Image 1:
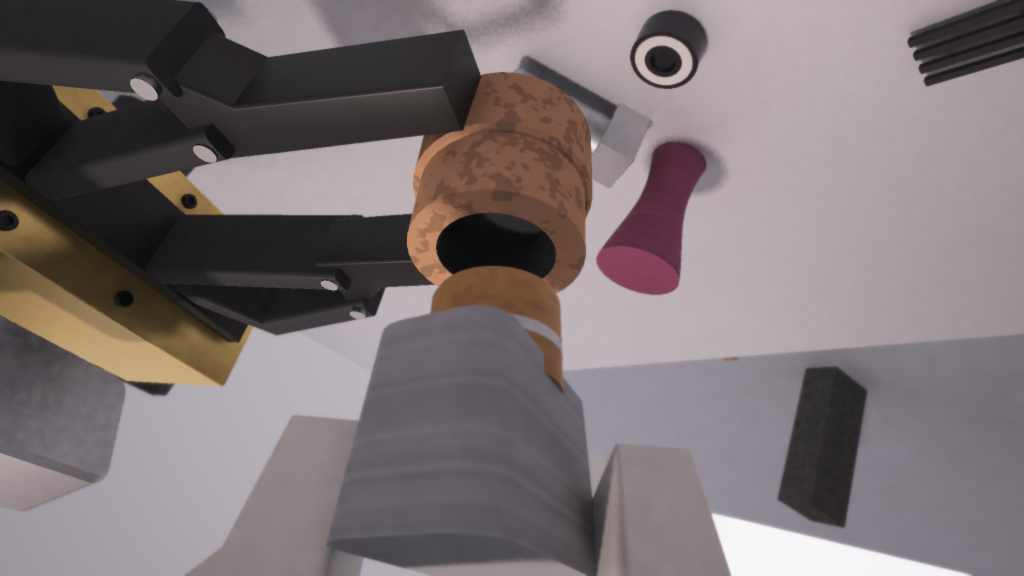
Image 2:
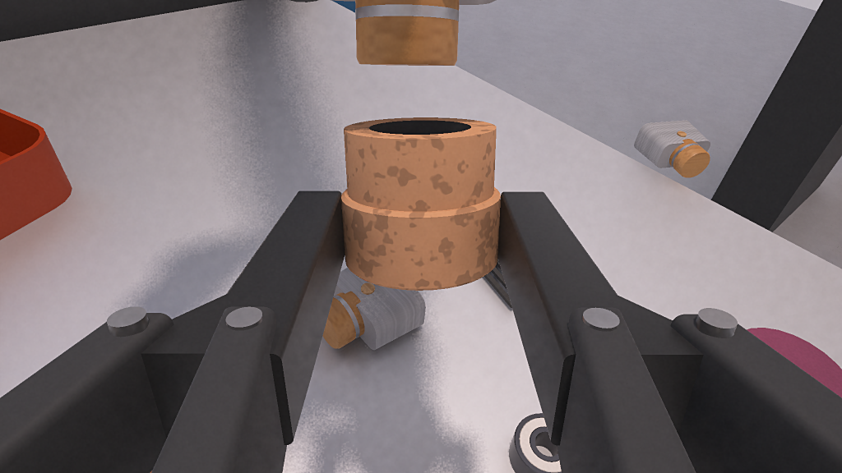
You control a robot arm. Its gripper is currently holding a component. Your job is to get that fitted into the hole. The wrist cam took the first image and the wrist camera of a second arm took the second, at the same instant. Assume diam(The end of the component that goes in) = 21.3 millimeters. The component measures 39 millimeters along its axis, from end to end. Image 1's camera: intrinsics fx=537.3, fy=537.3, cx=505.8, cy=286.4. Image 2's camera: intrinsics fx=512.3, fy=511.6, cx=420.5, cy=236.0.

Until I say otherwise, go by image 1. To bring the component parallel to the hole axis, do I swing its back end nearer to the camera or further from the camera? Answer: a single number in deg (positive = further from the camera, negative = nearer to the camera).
-1
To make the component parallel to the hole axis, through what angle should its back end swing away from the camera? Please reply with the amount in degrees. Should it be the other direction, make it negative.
-1
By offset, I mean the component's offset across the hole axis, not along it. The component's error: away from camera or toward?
Toward the camera.
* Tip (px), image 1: (496, 302)
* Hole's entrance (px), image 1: (495, 254)
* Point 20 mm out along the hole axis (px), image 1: (485, 349)
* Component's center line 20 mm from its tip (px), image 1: (490, 417)
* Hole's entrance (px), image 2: (420, 126)
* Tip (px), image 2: (407, 64)
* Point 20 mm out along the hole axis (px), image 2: (418, 27)
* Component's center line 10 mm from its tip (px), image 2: (407, 14)
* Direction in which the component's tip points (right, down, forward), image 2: [-0.01, 0.95, 0.31]
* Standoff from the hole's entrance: 0.0128 m
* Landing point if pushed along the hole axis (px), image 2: (408, 125)
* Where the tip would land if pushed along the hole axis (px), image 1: (502, 244)
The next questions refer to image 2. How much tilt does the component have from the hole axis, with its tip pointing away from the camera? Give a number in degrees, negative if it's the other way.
-2
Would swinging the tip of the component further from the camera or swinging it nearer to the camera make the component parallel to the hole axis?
Further
